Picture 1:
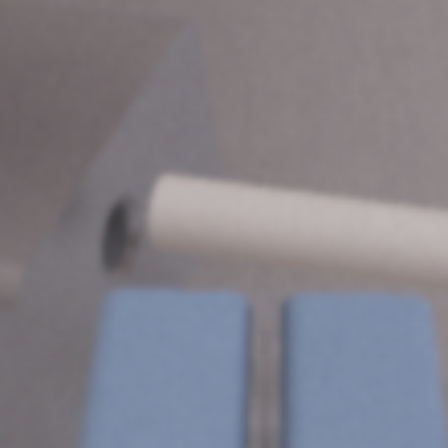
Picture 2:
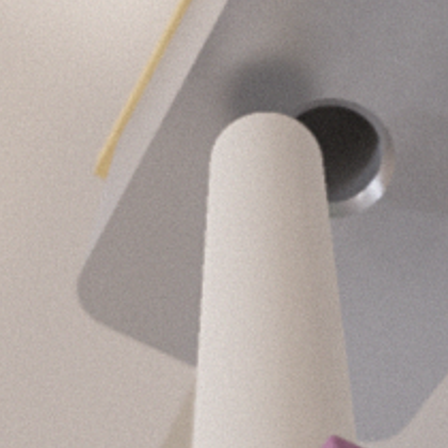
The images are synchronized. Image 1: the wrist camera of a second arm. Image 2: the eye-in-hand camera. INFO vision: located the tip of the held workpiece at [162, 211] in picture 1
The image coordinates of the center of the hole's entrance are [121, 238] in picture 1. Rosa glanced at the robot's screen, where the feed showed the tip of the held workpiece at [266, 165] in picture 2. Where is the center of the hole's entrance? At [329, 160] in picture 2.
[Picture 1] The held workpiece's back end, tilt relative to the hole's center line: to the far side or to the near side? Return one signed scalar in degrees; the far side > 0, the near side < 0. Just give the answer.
2
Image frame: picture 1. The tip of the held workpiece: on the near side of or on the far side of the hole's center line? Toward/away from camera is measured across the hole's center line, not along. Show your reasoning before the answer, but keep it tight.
Picture 1: tip at [162, 211], hole at [121, 238]
Picture 2: tip at [266, 165], hole at [329, 160]
Let g be the gap along the axis, d the offset away from picture 1's camera, and s the offset downward in picture 1
s ≈ -5.9 mm
In picture 1 it looks 6.4 mm out along the axis: 0.92 g + 0.39 d = 6.4
In picture 2 it looks -7.4 mm across the axis (right is positive): 0.97 d + 0.23 s = -7.4
Solving: g = 9.6 mm, d = -6.2 mm
Answer: Near side
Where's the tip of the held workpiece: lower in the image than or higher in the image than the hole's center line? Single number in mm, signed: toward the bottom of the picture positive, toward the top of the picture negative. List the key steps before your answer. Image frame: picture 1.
Tip at [162, 211], hole at [121, 238]
Gap along the axis ≈ 9.6 mm
Pushed straight in, it lands at [112, 204]
Its miss has a component of 32.9 px toward the top of the picture
Scale that way ≈ 5.57 px/mm
Offset = 32.9 / 5.57 = 5.9 mm
Answer: -5.9
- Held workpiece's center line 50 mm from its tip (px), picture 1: [439, 250]
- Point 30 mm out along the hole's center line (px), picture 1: [276, 263]
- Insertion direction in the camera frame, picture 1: [-0.94, -0.16, 0.31]
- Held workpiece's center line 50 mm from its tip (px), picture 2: [273, 412]
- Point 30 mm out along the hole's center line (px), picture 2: [335, 283]
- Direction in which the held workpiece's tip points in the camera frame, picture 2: [-0.03, -0.56, 0.83]
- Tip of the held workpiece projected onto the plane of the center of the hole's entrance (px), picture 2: [268, 131]
